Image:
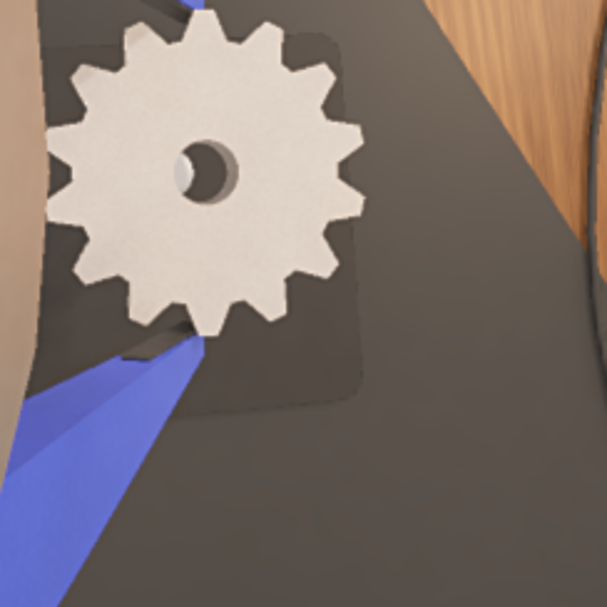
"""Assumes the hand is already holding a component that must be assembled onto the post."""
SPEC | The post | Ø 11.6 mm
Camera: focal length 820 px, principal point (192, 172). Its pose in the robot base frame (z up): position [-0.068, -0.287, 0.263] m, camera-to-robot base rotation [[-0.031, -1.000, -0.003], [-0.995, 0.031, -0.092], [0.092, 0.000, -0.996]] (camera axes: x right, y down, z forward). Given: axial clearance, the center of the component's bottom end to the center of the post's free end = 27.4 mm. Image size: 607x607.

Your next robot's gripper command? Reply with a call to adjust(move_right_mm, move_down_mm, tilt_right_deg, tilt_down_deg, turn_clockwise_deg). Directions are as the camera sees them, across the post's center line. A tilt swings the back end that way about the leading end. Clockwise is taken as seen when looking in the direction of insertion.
adjust(-4.2, 0.2, 0, 0, 0)

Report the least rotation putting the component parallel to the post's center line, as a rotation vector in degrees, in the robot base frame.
[0, 0, 0]

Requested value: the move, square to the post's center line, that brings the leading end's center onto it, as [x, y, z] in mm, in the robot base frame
[0.0, 4.2, 0.0]

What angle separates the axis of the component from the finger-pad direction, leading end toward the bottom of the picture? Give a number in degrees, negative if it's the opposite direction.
0

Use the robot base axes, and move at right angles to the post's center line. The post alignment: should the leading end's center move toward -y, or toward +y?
+y

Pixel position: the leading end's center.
(197, 172)

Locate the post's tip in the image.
(168, 173)

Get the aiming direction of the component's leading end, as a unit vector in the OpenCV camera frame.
[-0.09, 0.00, 1.00]

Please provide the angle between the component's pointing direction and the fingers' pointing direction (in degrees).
23

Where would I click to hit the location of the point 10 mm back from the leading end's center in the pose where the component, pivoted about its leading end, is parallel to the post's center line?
(203, 172)
